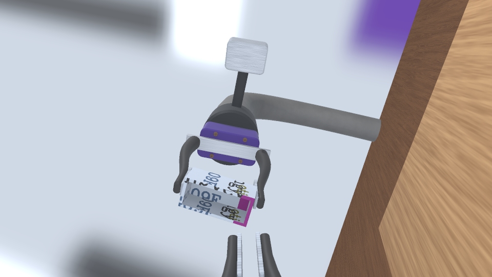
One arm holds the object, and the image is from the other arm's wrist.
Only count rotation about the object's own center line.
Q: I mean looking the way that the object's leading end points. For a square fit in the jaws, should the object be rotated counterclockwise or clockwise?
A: clockwise

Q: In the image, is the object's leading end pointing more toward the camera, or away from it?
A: toward

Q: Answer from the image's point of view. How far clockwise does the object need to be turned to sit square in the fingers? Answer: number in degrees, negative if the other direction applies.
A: -4

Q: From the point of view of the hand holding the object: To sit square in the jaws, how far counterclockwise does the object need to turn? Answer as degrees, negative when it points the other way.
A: -4

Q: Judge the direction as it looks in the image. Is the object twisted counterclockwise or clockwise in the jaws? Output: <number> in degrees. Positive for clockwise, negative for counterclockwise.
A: 4
